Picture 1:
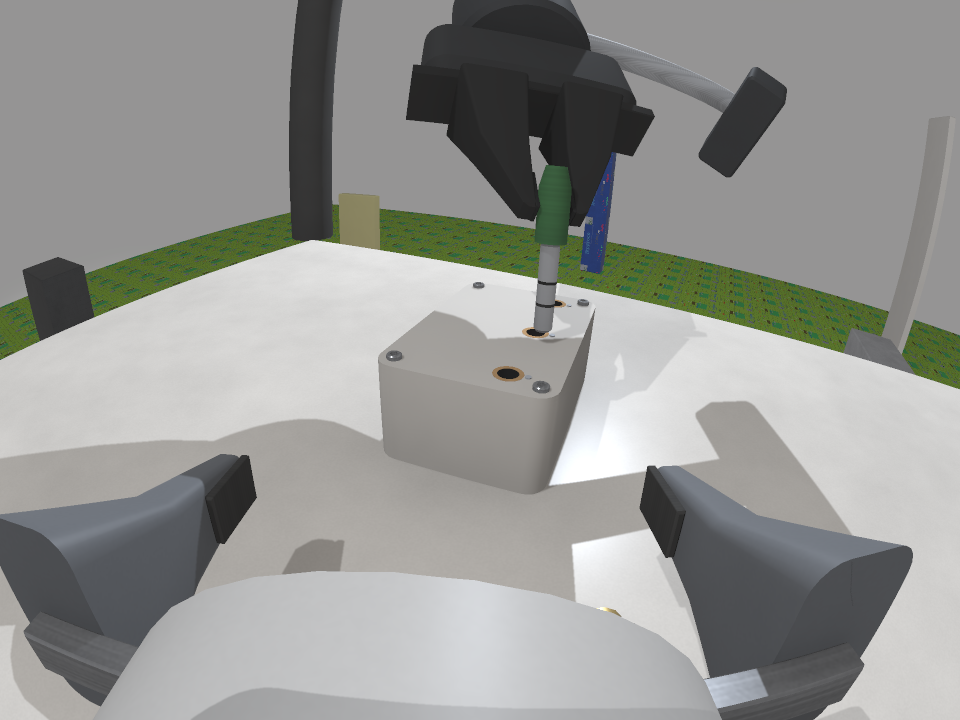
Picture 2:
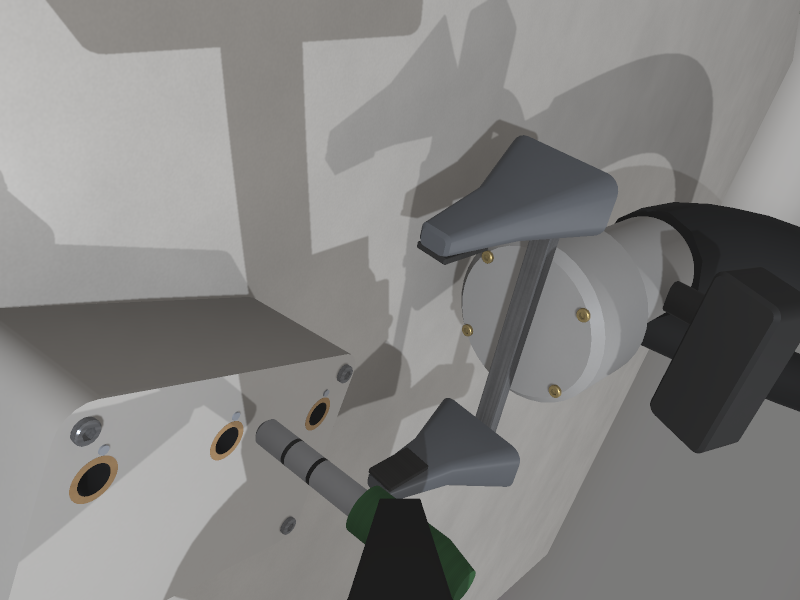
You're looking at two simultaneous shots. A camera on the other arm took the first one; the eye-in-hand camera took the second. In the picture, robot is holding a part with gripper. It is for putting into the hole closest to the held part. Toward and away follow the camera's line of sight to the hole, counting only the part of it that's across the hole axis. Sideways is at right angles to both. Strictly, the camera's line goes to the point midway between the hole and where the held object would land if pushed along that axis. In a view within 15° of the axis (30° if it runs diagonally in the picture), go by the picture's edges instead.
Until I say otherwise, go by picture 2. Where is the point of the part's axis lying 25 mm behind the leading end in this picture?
(346, 494)

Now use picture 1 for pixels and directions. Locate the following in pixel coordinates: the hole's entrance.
(535, 332)

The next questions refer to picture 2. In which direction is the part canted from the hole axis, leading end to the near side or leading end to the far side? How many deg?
far side, 3 degrees

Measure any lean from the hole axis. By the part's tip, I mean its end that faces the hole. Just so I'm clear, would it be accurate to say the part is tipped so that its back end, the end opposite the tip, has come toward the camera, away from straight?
Yes

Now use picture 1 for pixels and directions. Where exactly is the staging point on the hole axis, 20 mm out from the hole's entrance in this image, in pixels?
(540, 278)

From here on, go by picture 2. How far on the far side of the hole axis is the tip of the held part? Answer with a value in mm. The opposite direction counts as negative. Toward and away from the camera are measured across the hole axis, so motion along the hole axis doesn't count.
3.3

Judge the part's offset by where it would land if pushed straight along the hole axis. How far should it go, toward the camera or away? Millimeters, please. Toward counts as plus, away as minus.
+3.3 mm

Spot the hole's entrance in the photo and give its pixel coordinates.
(227, 440)

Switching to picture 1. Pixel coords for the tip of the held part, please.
(542, 330)

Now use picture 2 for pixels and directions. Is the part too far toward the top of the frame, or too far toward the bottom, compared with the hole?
Too far toward the top

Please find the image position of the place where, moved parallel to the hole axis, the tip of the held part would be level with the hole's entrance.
(251, 420)

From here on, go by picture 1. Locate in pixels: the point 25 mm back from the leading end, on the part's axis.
(549, 257)

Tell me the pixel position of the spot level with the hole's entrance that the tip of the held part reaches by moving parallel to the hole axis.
(541, 341)

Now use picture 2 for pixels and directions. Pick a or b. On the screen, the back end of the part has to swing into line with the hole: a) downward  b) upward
b

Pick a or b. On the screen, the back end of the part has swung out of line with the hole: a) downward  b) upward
a

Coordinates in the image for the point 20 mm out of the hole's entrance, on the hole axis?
(296, 489)

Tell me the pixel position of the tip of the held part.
(263, 429)

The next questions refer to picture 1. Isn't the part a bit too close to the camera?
Yes

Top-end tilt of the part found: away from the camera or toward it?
The top end is tilted 4° away from the camera.

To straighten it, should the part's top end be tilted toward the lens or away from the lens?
Toward the lens, 4 degrees.
